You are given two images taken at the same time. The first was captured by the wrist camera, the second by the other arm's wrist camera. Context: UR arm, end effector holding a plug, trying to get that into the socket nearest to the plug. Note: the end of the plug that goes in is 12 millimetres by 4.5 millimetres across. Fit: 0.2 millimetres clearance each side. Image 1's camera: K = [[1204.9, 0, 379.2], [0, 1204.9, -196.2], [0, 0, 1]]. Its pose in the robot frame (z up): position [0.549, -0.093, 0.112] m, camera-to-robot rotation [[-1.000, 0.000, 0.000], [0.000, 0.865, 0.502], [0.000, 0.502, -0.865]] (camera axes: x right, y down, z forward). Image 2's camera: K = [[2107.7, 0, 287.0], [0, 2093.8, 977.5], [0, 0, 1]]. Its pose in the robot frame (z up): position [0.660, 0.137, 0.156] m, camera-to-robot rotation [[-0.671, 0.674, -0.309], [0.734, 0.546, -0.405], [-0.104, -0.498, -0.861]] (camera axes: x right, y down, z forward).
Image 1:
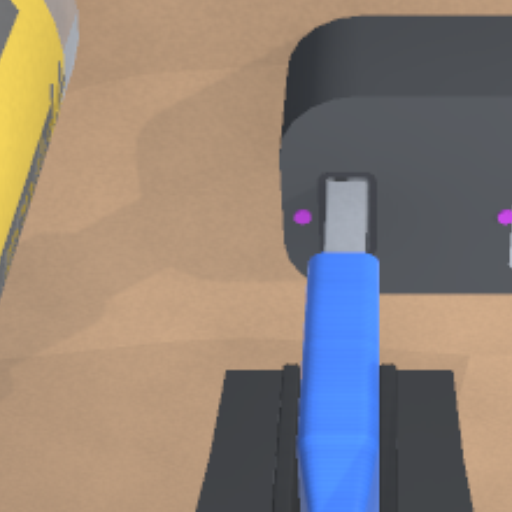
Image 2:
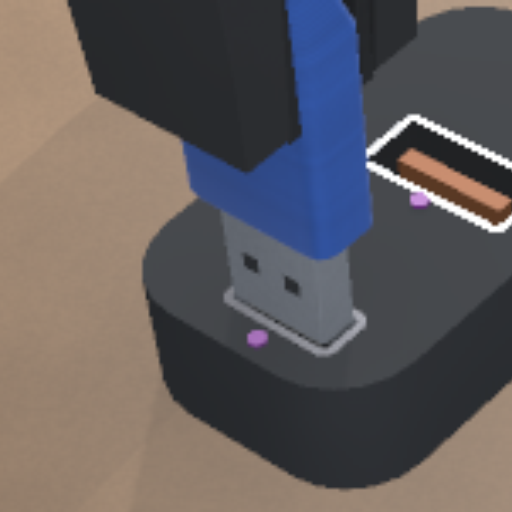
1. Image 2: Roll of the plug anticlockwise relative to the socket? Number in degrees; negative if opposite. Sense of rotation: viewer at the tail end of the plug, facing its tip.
0
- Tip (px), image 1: (347, 216)
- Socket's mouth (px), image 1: (347, 215)
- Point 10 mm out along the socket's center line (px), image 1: (345, 287)
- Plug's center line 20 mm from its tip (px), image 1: (342, 371)
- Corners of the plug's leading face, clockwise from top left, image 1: (327, 180), (366, 180), (366, 250), (329, 250)
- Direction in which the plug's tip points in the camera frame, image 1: [0.00, -0.50, 0.86]
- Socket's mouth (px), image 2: (294, 309)
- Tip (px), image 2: (293, 307)
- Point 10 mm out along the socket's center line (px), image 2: (283, 226)
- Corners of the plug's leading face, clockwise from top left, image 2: (232, 295), (264, 269), (355, 320), (324, 347)
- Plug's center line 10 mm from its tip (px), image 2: (282, 224)
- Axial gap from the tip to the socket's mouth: 0 mm
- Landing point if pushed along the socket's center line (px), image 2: (293, 308)
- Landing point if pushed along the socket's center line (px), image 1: (347, 215)
